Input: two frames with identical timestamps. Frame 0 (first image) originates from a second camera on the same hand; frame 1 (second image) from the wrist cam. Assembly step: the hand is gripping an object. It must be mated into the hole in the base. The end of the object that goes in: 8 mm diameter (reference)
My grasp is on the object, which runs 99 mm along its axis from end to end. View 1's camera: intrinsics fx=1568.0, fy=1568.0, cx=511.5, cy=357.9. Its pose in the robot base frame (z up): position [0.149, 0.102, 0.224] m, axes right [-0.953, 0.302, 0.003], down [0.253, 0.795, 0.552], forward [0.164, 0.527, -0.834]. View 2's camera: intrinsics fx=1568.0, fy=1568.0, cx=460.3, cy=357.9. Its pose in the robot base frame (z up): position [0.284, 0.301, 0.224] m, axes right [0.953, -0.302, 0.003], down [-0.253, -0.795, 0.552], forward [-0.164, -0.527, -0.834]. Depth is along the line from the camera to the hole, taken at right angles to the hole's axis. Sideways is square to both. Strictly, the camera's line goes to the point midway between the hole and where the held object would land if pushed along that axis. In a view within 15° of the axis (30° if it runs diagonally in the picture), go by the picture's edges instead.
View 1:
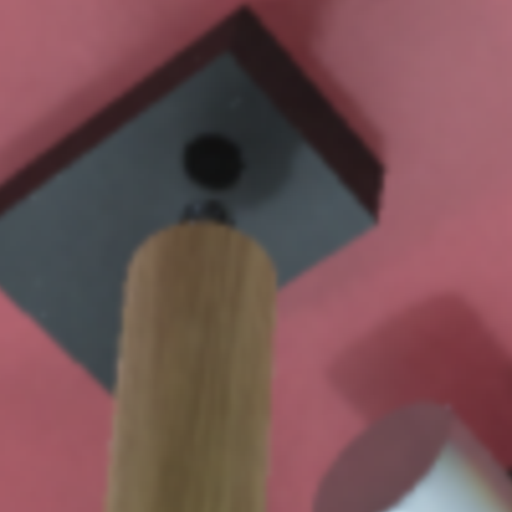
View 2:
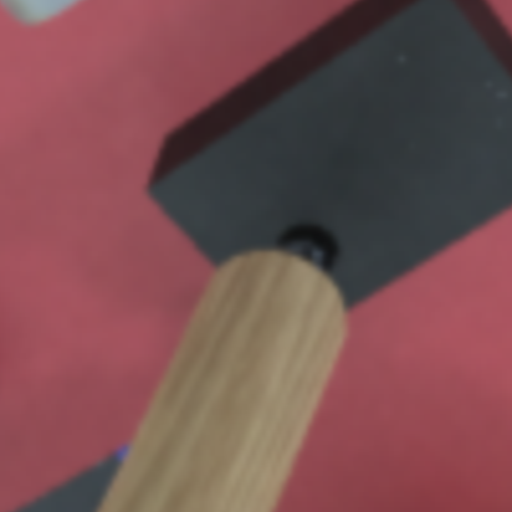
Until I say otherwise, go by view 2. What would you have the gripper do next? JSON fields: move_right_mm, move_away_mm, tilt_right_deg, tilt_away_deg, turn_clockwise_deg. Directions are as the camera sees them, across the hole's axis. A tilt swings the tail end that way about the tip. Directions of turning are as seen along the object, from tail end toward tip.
{"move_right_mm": 1.1, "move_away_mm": 4.0, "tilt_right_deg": 7, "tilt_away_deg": 2, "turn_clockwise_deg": 0}
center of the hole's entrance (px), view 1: (213, 163)
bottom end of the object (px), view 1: (207, 220)
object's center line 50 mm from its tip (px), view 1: (191, 433)
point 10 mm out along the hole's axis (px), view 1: (203, 194)
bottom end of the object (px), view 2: (298, 262)
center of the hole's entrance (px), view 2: (307, 251)
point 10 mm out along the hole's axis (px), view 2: (302, 283)
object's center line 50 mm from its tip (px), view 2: (218, 442)
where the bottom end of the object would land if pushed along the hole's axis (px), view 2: (303, 228)
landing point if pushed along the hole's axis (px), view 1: (218, 187)
